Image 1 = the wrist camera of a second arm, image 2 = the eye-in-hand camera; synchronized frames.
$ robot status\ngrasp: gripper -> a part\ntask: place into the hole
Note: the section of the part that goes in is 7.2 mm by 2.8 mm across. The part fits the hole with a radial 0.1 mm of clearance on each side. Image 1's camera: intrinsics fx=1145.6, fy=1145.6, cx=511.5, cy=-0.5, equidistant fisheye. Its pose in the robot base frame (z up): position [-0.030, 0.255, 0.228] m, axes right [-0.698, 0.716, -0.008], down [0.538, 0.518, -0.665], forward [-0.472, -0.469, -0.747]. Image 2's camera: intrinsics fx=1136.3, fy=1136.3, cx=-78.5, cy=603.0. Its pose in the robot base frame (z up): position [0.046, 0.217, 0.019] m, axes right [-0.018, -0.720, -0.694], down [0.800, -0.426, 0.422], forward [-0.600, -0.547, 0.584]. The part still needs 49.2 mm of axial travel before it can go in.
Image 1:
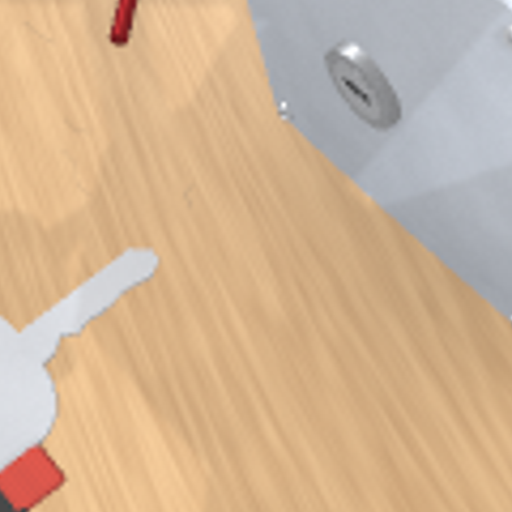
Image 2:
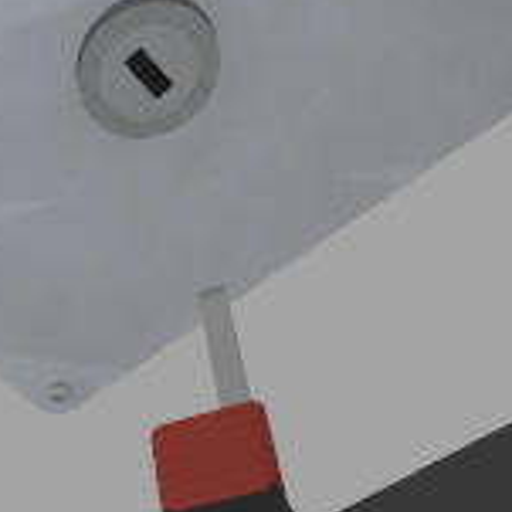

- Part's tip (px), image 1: (155, 255)
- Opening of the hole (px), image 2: (148, 73)
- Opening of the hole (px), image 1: (357, 90)
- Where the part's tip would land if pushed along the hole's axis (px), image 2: (162, 58)
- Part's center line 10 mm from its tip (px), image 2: (226, 359)

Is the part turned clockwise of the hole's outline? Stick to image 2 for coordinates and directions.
Yes.

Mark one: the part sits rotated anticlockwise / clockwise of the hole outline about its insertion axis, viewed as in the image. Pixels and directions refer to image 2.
clockwise
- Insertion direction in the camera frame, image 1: [0.70, -0.54, 0.47]
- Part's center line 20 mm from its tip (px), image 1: (68, 322)
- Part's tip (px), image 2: (212, 296)

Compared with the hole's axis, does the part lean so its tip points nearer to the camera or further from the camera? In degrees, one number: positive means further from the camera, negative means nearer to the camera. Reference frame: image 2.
0
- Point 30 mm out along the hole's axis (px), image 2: (174, 206)
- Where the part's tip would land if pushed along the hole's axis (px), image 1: (359, 99)
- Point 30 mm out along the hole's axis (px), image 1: (233, 184)

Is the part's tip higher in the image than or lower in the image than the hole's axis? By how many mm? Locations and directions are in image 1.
2 mm lower

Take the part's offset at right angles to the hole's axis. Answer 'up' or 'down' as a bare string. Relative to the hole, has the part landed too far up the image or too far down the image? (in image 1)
down
